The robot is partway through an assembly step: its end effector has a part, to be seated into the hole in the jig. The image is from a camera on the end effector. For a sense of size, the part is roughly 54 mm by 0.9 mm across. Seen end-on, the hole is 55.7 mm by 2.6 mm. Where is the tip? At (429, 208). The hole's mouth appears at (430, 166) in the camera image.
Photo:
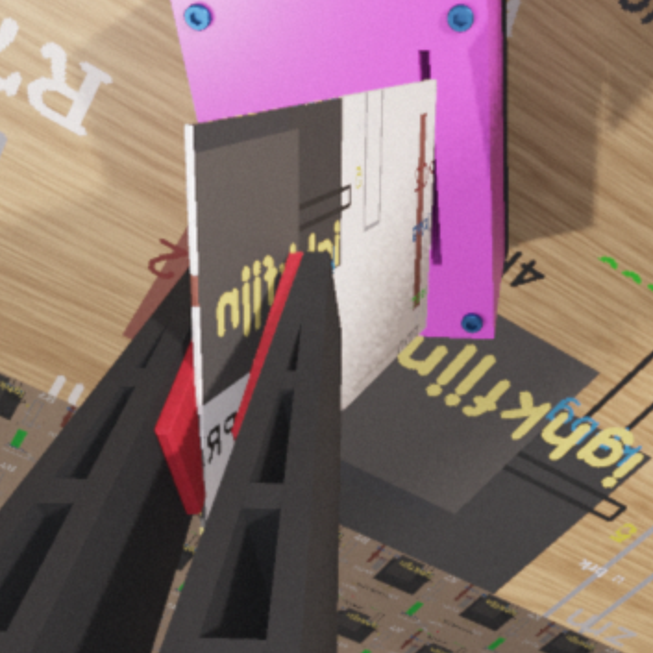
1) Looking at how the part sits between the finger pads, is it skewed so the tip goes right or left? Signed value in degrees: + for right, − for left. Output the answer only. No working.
+13.9

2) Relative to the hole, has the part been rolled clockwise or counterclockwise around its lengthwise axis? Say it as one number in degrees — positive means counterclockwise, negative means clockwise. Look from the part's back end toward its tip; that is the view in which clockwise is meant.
-1.3

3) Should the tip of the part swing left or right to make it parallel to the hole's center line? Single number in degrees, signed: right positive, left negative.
-15.2

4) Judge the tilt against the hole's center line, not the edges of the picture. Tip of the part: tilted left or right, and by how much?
Right by 15.2°

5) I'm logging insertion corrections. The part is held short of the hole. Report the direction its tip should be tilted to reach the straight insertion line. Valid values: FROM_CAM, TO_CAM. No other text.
TO_CAM

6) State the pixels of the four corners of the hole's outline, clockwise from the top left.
(417, 49), (429, 49), (442, 265), (431, 265)

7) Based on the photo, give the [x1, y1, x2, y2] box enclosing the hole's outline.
[417, 49, 442, 265]

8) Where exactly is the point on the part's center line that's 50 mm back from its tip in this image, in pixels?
(326, 270)

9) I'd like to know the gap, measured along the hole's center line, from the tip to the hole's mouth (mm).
19.1 mm

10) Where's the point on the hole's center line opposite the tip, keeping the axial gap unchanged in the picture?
(418, 207)

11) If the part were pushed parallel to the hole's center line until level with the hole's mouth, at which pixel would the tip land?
(441, 166)
